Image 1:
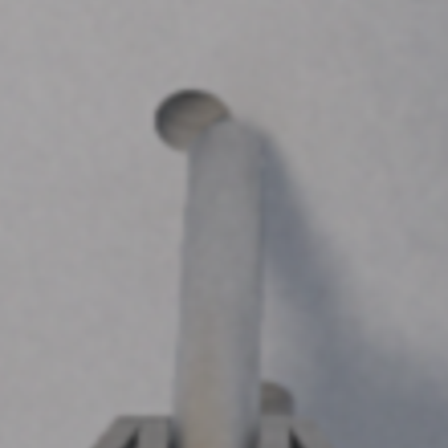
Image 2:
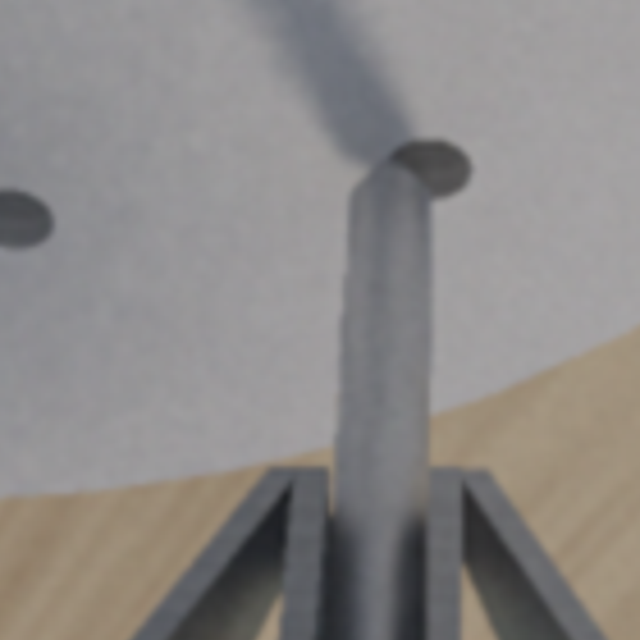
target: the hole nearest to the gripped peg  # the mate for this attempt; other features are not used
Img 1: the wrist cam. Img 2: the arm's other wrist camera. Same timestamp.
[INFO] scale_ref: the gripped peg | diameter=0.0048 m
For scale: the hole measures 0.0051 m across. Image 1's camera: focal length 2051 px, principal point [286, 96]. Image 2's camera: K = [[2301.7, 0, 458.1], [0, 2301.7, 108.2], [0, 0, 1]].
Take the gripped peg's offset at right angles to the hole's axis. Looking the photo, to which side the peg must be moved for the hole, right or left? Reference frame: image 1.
Left
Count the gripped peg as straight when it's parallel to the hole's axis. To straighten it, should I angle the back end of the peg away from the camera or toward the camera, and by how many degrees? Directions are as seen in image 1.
Toward the camera, 5 degrees
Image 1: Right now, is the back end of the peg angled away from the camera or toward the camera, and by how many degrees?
Away from the camera, 5 degrees
